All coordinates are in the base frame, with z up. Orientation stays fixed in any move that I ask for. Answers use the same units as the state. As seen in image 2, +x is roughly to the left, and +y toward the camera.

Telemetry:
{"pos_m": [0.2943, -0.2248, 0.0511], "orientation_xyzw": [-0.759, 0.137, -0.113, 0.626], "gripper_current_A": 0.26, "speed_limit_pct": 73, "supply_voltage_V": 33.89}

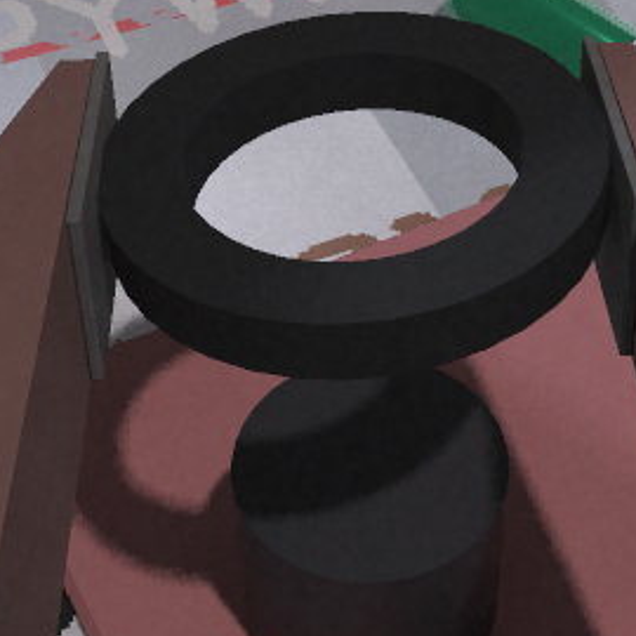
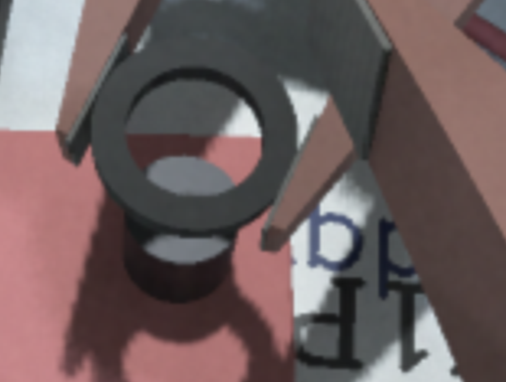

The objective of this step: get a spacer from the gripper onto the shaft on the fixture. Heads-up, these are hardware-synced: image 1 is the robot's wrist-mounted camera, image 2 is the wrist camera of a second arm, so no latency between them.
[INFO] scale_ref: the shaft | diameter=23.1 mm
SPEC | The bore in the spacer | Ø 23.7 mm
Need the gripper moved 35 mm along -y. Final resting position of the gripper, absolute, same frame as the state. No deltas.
[0.2943, -0.2598, 0.0511]

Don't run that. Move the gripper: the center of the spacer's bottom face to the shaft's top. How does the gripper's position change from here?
[0.0001, -0.0015, -0.0287]
